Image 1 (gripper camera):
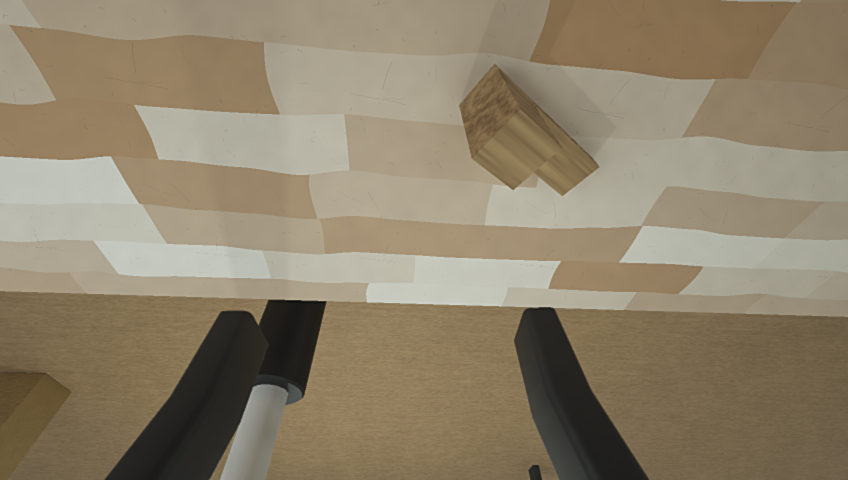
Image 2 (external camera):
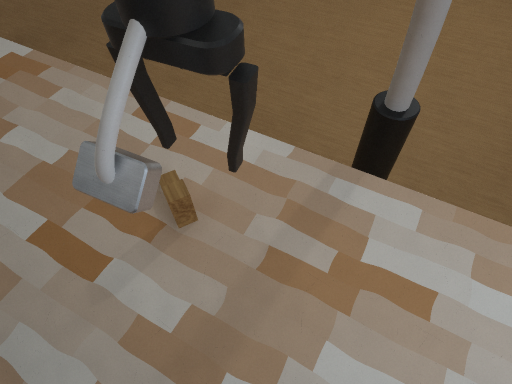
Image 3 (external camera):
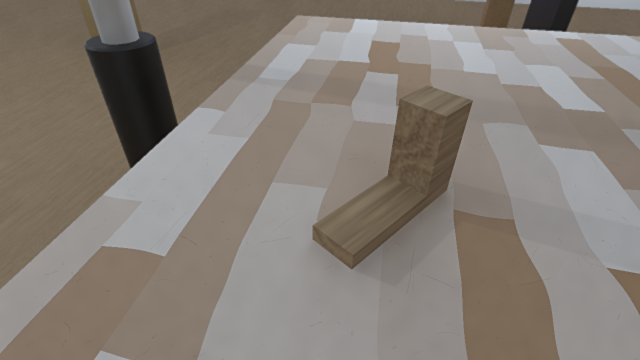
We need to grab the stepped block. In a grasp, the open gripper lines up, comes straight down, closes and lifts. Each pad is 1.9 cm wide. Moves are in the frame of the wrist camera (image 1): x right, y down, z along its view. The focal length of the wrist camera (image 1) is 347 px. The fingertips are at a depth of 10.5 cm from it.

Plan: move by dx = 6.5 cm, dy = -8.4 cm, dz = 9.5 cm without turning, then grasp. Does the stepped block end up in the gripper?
Yes.

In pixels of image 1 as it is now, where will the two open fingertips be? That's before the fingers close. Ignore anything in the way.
(450, 141) and (585, 140)
